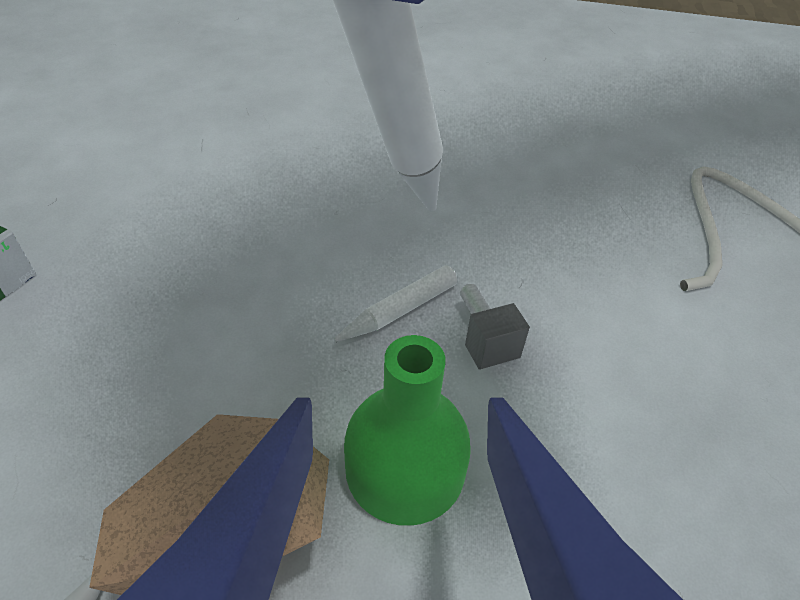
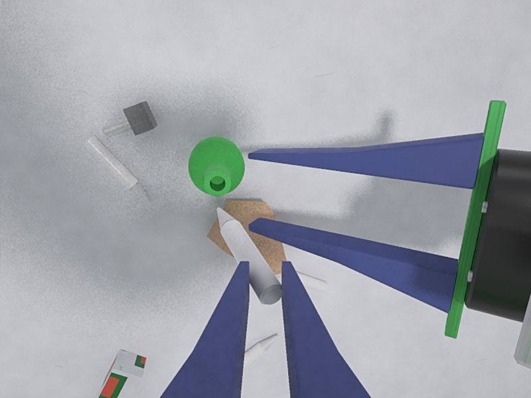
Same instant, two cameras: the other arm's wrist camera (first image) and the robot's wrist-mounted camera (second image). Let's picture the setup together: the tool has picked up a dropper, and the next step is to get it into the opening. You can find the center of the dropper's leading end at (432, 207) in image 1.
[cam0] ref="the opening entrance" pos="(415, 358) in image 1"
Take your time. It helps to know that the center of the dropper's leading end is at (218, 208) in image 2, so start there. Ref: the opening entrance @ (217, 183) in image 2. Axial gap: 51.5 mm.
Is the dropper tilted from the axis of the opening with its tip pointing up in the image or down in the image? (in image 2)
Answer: up

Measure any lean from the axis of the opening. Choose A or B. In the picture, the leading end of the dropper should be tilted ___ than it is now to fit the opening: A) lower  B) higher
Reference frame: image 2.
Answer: A

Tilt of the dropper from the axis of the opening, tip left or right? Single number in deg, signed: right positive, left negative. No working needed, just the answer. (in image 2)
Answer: -17

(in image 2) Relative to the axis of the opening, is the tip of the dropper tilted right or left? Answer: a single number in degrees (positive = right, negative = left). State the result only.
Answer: -17

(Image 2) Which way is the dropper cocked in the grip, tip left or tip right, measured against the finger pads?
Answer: left

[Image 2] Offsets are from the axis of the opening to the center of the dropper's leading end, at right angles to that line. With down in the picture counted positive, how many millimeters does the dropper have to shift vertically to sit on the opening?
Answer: 0.8 mm

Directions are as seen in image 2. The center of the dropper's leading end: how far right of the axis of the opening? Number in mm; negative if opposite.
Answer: -0.2
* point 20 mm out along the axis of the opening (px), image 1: (419, 309)
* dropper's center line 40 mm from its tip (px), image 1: (388, 59)
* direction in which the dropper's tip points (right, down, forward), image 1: [0.21, 0.42, 0.88]
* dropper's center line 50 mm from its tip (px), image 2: (259, 274)
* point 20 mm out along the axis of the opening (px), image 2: (218, 192)
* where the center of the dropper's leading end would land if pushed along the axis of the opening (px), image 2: (217, 182)
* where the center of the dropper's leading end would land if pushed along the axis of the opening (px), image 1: (417, 358)
